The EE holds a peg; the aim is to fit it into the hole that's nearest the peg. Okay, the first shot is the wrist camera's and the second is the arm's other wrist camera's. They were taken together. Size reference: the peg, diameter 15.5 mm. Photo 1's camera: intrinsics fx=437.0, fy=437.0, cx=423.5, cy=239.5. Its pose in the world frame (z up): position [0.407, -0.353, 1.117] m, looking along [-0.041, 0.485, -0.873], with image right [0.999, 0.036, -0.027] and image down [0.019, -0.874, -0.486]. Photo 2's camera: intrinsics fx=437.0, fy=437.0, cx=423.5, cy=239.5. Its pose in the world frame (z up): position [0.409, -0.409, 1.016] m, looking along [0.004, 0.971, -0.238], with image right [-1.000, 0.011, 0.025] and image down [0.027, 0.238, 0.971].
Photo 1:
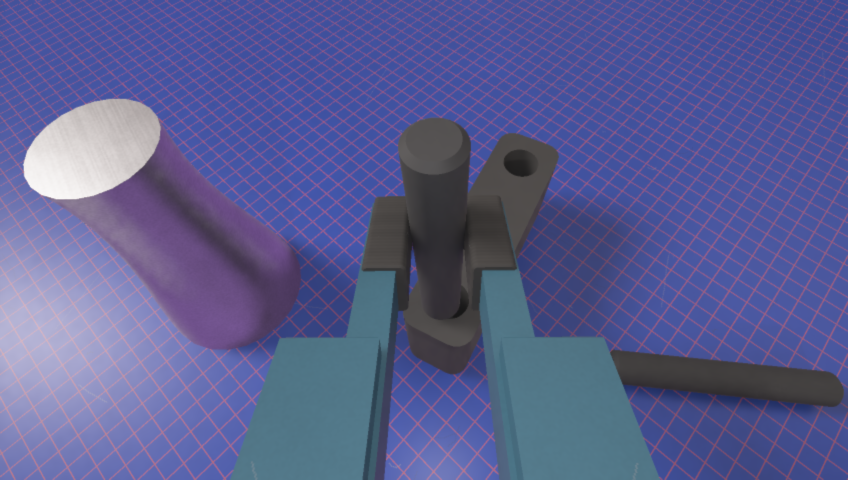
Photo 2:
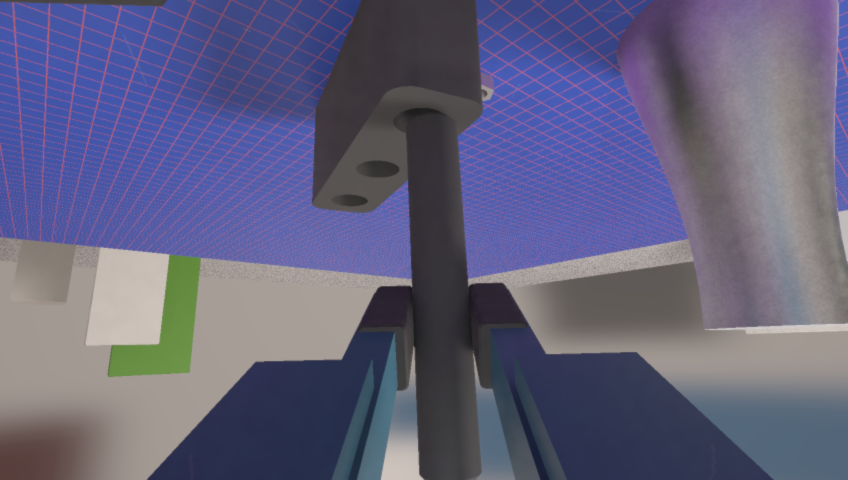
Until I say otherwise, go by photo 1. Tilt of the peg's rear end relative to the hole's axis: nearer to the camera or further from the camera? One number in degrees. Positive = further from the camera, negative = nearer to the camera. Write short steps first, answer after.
If it were straight, the peg would be seen about 21° from end-on
It's seen about 20° from end-on
Its rear end leans 21 - 20 = 1° nearer to the camera, so its tip points further from the camera
Answer: -1
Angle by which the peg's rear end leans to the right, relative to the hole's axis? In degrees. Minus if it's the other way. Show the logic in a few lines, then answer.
Tip at [440, 302]
50 mm back along its center line: [438, 245]
If it were straight, that would be at [441, 243]
The difference has a component of 3.2 px to the left
At about 3.29 px/mm, that's 3.2 / 3.29 = 1.0 mm
Its rear end leans asin(1.0 / 50) = 1° that way, so its tip points to the right
Answer: -1
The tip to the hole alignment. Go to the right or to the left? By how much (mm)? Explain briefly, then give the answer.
Tip at [440, 302], hole at [448, 299]
Gap along the axis ≈ 1.2 mm
Pushed straight in, it lands at [440, 303]
Its miss has a component of 7.7 px to the left
Scale that way ≈ 2.46 px/mm
Offset = 7.7 / 2.46 = 3.1 mm
Answer: right, 3.1 mm
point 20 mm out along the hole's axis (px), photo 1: [449, 279]
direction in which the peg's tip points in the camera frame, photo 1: [0.05, 0.47, 0.88]
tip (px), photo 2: [431, 122]
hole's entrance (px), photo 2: [420, 122]
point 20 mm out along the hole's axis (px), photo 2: [422, 183]
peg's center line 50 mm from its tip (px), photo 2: [440, 286]
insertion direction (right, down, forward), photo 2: [-0.03, -0.97, 0.24]
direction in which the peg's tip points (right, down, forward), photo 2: [-0.05, -0.97, 0.25]
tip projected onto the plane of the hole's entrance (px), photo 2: [431, 118]
